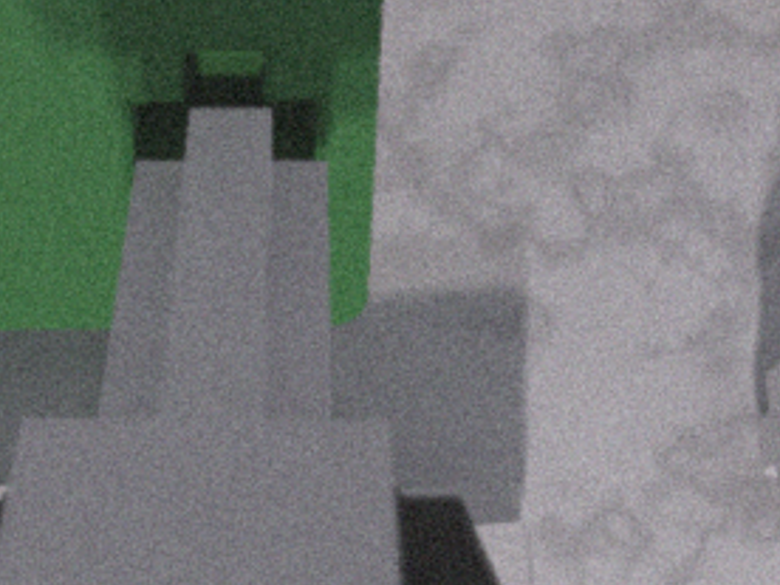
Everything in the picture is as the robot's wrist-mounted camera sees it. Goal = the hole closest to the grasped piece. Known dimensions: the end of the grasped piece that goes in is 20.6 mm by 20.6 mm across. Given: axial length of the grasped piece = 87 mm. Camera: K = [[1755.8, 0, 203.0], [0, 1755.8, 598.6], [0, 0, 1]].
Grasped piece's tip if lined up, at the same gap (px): [224, 192]
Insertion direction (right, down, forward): [0.01, -0.68, 0.73]
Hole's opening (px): [224, 142]
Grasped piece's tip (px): [232, 192]

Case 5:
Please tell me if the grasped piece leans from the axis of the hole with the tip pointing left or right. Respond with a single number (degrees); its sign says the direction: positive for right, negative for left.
2

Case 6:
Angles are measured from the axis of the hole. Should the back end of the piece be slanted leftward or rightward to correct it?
It should be slanted rightward.
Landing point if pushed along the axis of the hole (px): [232, 142]
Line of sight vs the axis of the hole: 28°

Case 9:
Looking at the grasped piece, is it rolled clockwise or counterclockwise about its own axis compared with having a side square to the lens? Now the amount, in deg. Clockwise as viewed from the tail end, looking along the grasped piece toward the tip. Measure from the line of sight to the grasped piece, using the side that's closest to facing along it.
Counterclockwise, 4°

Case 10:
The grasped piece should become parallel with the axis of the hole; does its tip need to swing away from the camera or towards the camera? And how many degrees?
Towards, 1°

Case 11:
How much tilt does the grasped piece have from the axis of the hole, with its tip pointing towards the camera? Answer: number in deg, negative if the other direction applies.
-1
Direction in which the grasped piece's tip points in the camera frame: [0.04, -0.67, 0.74]
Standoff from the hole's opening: 11.1 mm
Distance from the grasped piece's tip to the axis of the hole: 0.9 mm
